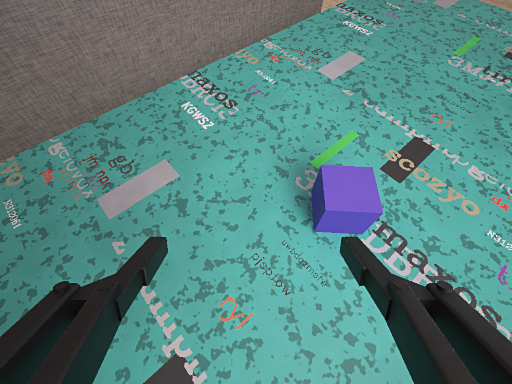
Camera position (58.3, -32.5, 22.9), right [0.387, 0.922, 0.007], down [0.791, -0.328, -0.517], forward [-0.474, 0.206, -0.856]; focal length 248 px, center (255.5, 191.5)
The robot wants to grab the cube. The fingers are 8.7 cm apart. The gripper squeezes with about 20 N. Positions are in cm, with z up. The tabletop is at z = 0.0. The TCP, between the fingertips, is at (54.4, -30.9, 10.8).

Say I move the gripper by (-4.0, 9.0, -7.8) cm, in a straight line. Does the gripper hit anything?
Yes

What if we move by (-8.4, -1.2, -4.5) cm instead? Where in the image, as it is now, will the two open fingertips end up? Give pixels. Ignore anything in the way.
(146, 175) and (254, 176)

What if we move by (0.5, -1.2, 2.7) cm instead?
(118, 244) and (342, 244)
